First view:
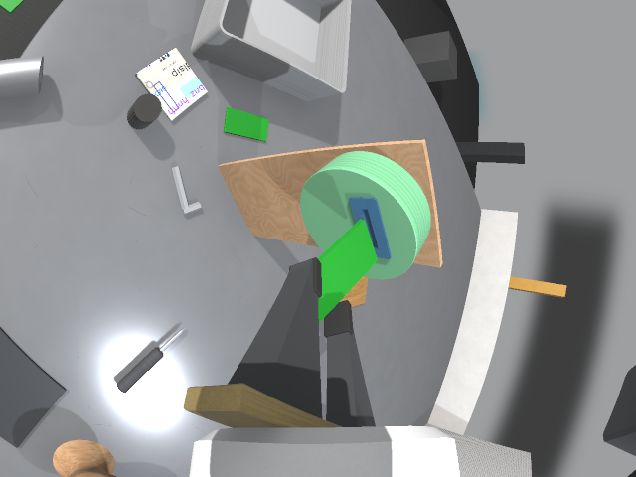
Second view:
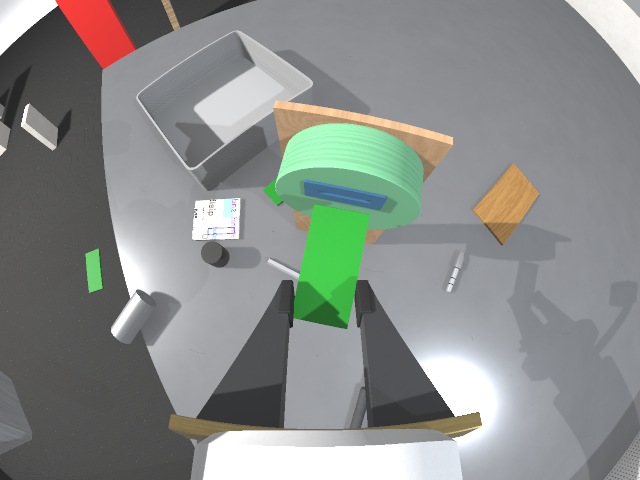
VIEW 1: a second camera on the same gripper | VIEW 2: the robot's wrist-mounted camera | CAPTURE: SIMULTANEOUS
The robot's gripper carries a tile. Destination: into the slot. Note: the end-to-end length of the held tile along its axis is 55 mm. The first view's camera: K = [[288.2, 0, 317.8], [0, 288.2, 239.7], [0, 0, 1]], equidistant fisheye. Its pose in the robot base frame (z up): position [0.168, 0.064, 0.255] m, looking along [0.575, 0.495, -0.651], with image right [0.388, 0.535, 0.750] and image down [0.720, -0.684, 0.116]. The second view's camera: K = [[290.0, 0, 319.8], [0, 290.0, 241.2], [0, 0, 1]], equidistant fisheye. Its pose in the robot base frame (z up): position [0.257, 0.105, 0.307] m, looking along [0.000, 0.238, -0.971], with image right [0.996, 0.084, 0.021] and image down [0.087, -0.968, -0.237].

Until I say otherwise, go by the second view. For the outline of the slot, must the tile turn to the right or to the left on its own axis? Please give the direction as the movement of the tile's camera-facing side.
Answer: right

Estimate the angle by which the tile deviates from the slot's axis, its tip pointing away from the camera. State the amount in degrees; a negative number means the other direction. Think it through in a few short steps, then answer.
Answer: If it were straight, the tile would be seen about 69° from end-on
It's seen about 76° from end-on
Its back end leans 76 - 69 = 7° further from the camera, so its tip points nearer to the camera
So: -7

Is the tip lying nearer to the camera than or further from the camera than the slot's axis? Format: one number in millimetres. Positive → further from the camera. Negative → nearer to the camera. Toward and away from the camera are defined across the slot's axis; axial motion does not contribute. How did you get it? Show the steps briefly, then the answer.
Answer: The second view: tip at [341, 209], slot at [344, 196]
The first view: tip at [369, 240], slot at [370, 230]
Let g be the gap along the axis, d the offset away from the second view's camera, and s the offset to the right in the second view
s ≈ 0.1 mm
In the second view it looks 6.3 mm out along the axis: 0.92 g + 0.4 d = 6.3
In the first view it looks 3.1 mm across the axis (right is positive): -0.71 d + 0.71 s = 3.1
Solving: g = 8.7 mm, d = -4.3 mm
So: -4.3
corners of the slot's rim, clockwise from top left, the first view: [361, 208], [367, 209], [378, 249], [372, 248]
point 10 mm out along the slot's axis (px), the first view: [361, 240]
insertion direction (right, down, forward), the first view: [0.58, -0.60, 0.56]
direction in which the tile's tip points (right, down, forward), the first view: [0.66, -0.58, 0.48]
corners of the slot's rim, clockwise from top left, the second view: [317, 189], [371, 200], [370, 203], [317, 193]
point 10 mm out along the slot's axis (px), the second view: [340, 215]
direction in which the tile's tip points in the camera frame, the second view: [0.20, -0.97, 0.12]
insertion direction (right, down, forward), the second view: [0.20, -0.95, 0.24]
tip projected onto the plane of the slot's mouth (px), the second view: [344, 193]
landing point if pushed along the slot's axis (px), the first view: [376, 230]

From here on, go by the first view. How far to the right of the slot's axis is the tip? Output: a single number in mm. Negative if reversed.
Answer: +3.2
